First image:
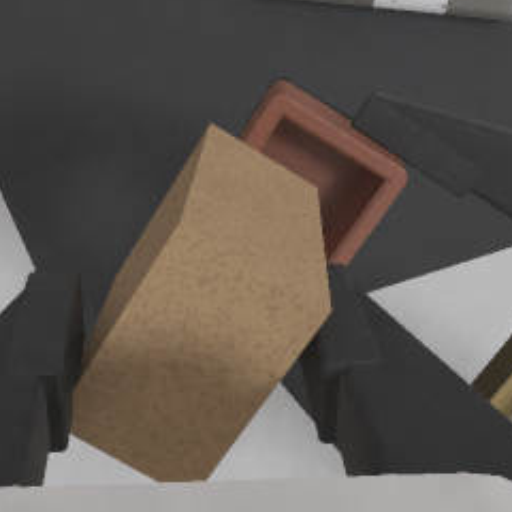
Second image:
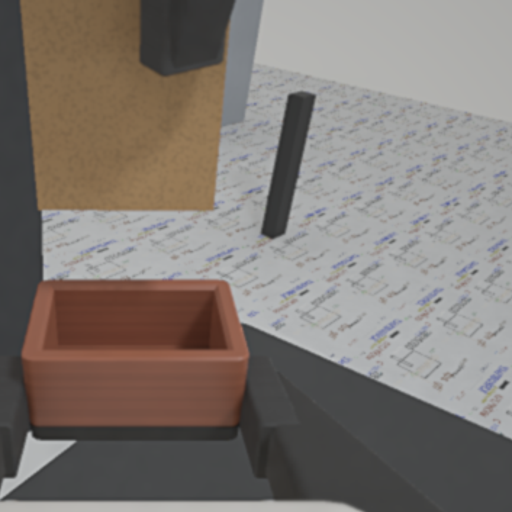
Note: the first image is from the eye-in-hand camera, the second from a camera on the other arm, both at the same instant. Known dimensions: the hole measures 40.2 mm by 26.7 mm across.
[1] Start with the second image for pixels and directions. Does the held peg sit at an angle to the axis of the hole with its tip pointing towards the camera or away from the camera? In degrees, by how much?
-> Away, 1°

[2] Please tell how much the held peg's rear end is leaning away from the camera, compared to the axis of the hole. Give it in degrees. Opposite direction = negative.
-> -1

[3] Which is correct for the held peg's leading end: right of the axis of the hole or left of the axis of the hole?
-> Left

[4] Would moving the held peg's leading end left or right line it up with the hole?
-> Right

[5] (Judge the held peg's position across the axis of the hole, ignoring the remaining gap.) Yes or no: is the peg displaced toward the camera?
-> No

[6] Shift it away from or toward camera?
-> Toward

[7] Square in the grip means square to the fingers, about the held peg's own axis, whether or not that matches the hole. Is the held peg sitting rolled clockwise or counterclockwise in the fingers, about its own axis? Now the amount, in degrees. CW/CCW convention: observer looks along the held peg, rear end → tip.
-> Clockwise, 32°

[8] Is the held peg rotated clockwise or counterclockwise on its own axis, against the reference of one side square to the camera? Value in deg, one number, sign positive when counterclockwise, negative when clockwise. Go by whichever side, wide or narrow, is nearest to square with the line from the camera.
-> 0
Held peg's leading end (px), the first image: [213, 233]
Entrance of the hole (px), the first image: [284, 223]
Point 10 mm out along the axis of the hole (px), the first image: [284, 238]
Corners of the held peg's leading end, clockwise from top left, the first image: [210, 122], [317, 187], [216, 333], [116, 275]
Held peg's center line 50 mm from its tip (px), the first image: [190, 349]
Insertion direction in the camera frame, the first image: [0.10, -0.36, 0.93]
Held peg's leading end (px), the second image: [126, 189]
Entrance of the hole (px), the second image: [134, 314]
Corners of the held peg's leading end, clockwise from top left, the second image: [50, 171], [203, 171], [213, 211], [38, 210]
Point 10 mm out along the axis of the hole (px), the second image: [134, 276]
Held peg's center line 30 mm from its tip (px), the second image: [126, 46]
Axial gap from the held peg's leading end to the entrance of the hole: 24 mm
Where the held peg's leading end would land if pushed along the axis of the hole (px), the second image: [126, 283]
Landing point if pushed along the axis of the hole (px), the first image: [222, 195]
